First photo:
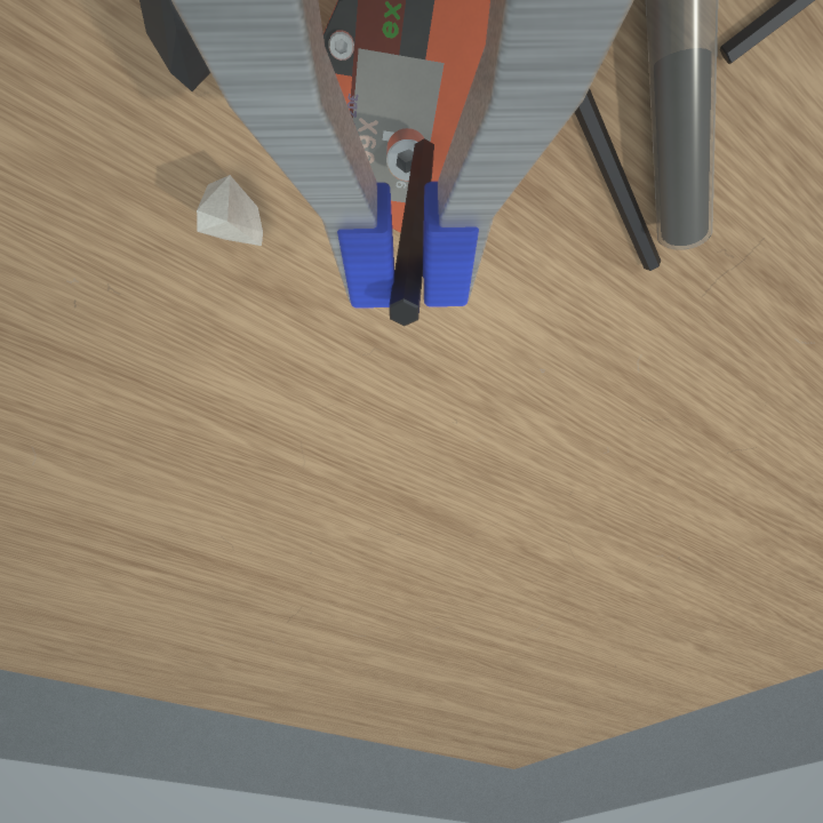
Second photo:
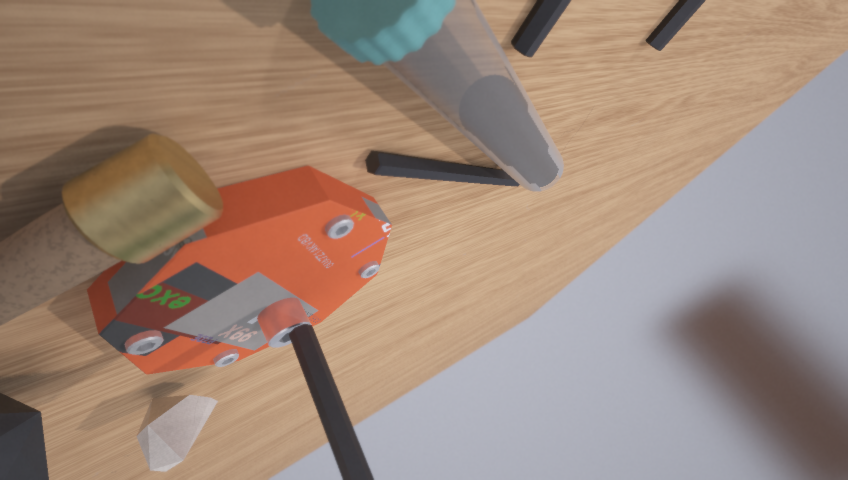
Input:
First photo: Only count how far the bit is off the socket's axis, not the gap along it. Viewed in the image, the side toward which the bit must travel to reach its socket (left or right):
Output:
Left

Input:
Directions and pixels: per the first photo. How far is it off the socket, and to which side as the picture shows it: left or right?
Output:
5.2 mm to the right

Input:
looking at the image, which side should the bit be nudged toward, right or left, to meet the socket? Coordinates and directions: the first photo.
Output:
left

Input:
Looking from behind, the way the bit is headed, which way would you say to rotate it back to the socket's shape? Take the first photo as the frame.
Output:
Clockwise.

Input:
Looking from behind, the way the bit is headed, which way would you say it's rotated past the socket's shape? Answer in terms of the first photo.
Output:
Counterclockwise.

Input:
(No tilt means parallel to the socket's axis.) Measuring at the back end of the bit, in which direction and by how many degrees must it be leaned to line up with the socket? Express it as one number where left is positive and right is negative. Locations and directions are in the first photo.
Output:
-4°

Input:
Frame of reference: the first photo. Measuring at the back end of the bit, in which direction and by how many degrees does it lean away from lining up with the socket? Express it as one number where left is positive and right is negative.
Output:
+4°

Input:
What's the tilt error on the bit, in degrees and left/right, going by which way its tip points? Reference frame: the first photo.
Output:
4° right

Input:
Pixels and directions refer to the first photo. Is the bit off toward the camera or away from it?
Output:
toward

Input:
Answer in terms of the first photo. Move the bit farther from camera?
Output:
Yes
